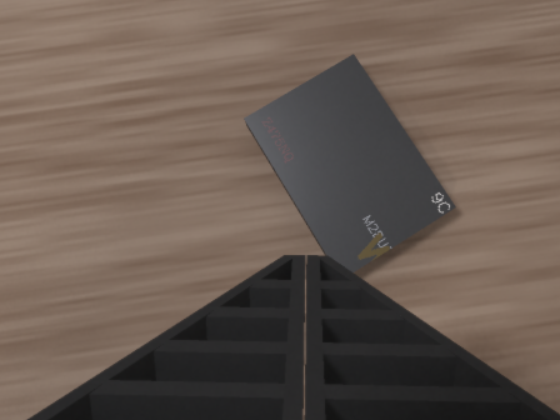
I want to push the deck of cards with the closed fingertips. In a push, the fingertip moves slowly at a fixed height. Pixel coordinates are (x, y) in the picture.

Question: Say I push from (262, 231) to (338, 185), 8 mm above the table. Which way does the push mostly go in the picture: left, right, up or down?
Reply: right

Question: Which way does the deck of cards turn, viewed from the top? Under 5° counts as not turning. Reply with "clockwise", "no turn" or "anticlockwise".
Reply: anticlockwise
